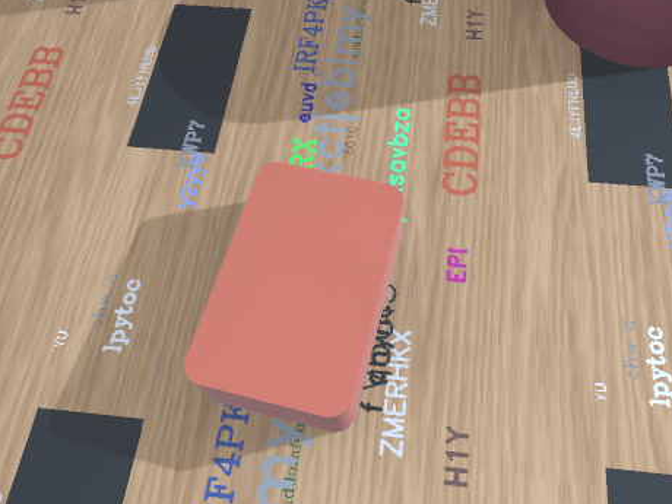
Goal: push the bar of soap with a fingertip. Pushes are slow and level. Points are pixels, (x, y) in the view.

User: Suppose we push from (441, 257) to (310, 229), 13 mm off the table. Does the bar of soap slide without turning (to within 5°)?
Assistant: No
